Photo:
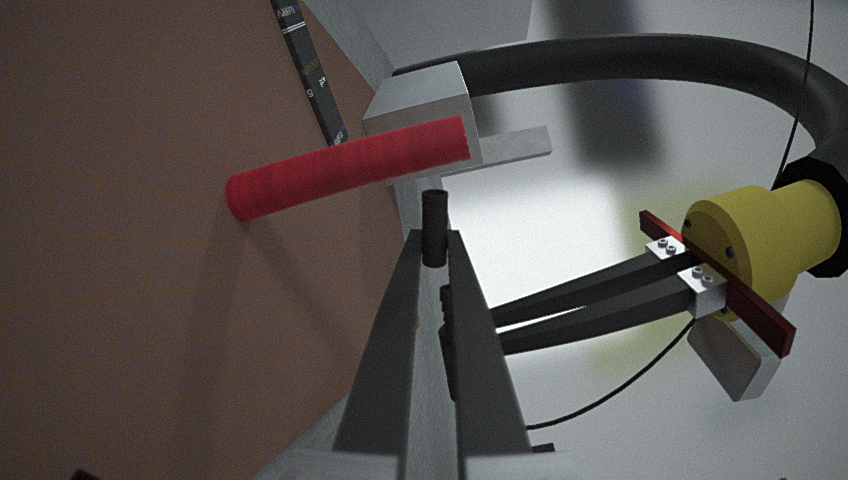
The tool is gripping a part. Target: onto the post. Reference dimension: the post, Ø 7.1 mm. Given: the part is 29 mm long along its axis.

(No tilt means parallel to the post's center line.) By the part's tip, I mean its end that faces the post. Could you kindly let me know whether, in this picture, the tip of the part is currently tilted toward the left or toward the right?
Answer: The tip is tilted toward the left.
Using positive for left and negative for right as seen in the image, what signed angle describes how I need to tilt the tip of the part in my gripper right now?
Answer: -10°
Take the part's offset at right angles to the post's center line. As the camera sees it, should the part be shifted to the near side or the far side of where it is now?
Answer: the near side
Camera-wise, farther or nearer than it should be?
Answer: Farther
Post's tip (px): (446, 287)
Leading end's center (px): (434, 262)
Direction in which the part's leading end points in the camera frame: [0.00, 0.92, 0.40]
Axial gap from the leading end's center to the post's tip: 10 mm
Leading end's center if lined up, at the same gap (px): (442, 265)
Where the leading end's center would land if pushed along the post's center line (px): (438, 284)
